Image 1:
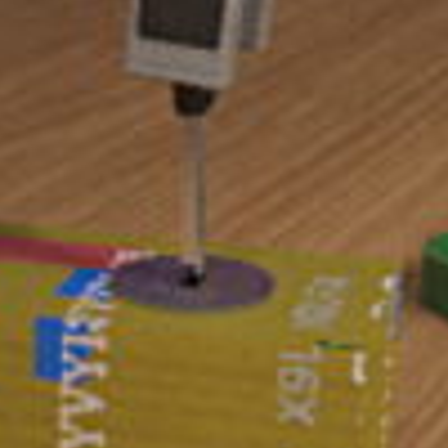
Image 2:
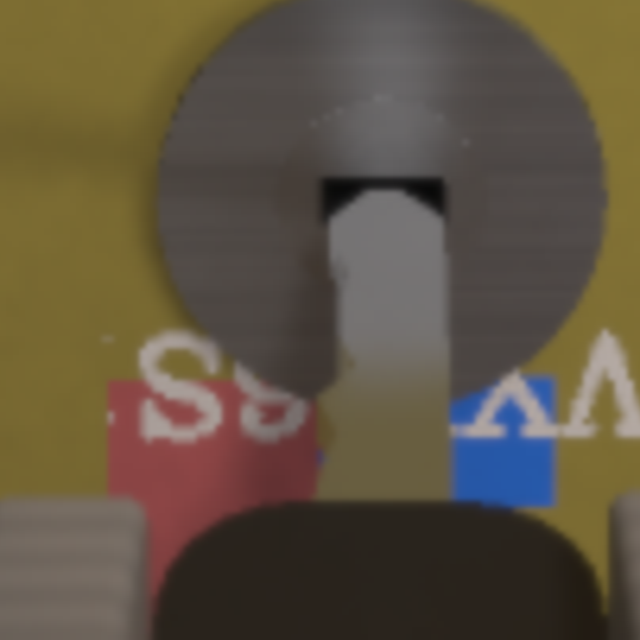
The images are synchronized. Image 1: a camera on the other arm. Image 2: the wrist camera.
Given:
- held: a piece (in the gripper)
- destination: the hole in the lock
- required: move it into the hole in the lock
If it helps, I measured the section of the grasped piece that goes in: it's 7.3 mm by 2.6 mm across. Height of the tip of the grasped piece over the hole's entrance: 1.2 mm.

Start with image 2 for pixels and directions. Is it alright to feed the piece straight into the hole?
Yes. It's lined up and straight, so slide it straight in.
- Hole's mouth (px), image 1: (192, 280)
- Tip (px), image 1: (192, 274)
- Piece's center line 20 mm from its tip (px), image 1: (195, 159)
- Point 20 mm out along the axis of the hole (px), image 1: (196, 166)
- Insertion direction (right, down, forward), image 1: [-0.02, 0.95, 0.32]
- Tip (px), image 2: (384, 211)
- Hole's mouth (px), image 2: (381, 200)
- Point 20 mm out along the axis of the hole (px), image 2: (383, 406)
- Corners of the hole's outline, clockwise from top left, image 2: (318, 176), (445, 175), (445, 224), (319, 225)
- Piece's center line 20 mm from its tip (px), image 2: (382, 423)
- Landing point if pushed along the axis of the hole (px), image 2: (384, 200)
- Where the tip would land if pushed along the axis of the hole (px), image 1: (192, 280)
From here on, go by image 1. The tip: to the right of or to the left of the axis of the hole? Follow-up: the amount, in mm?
0.0 mm
